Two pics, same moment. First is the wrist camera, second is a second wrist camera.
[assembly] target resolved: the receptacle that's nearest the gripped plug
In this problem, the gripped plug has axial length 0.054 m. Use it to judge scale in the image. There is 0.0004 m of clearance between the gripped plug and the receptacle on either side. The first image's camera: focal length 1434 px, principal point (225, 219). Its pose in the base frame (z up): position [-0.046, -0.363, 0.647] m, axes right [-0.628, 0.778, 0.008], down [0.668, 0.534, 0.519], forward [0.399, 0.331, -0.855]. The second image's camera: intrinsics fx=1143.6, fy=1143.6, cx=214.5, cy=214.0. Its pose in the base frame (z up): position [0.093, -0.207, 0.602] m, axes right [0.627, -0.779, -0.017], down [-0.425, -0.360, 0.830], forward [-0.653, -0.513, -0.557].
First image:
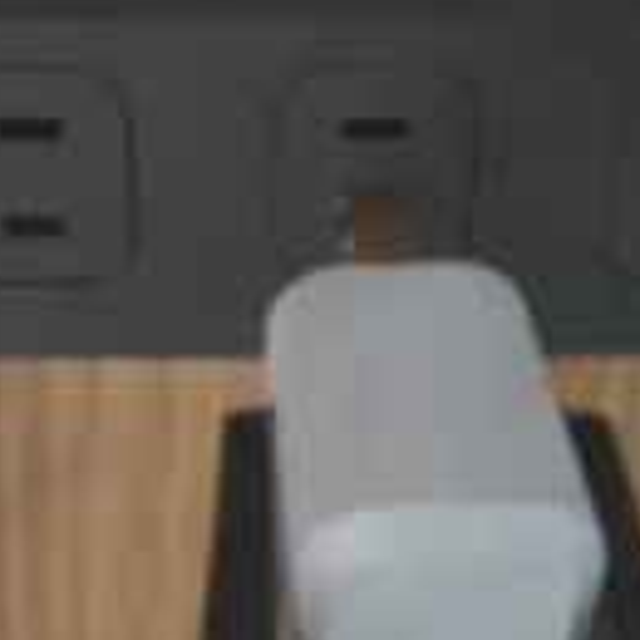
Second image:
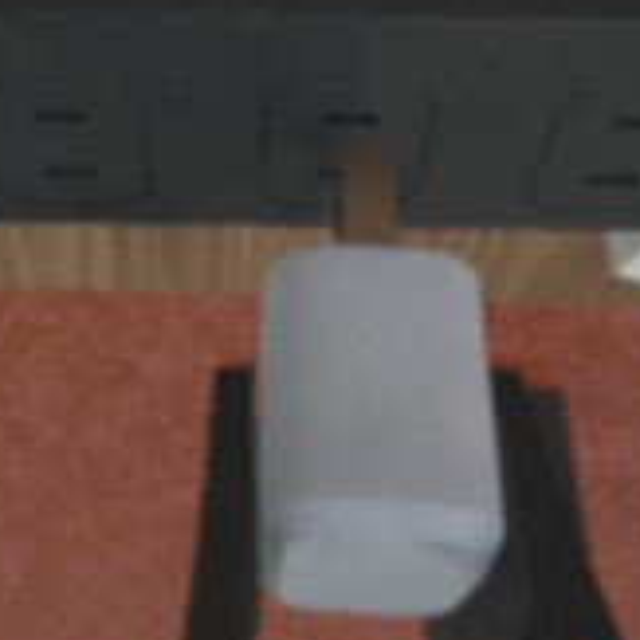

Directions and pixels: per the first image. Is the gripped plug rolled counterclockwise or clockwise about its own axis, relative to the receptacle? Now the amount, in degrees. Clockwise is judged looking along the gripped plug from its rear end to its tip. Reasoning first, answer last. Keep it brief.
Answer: Across its tip, its midline runs from (335, 239) to (392, 238)
Matched to the receptacle, that would run from (335, 239) to (392, 238)
So it's rolled about 0°
Final answer: 0°

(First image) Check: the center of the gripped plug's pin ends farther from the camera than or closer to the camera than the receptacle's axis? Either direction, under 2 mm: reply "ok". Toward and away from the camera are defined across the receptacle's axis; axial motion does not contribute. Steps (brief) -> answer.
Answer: The first image: tip at (363, 239), receptacle at (373, 179)
The second image: tip at (360, 174), receptacle at (344, 150)
Let g be the gap along the axis, d the offset away from the first image's camera, and s the offset to the right in the first image
s ≈ -2.3 mm
In the first image it looks 6.3 mm out along the axis: 0.5 g + 0.86 d + 0.01 s = 6.3
In the second image it looks 3.3 mm out along the axis: 0.8 g - 0.6 d + 0.05 s = 3.3
Solving: g = 6.8 mm, d = 3.4 mm
Final answer: Farther

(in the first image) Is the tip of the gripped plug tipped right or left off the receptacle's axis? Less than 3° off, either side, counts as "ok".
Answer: ok

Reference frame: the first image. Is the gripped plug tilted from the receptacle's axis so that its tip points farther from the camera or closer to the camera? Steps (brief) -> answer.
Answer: Tip at (363, 239)
50 mm back along its center line: (439, 600)
If it were straight, that would be at (420, 568)
The difference has a component of 35.6 px farther from the camera
At about 8.86 px/mm, that's 35.6 / 8.86 = 4.0 mm
Its rear end leans asin(4.0 / 50) = 5° that way, so its tip points closer to the camera
Final answer: Closer
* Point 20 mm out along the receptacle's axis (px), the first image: (392, 277)
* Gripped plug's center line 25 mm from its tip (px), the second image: (366, 336)
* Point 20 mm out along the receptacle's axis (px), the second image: (351, 275)
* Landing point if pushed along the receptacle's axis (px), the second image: (358, 134)
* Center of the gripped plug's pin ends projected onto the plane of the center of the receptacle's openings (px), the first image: (358, 207)

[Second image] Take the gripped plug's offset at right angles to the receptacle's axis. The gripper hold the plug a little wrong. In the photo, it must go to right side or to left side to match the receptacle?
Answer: Left side

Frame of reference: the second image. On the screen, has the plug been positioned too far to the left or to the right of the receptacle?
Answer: It has been positioned too far to the right.
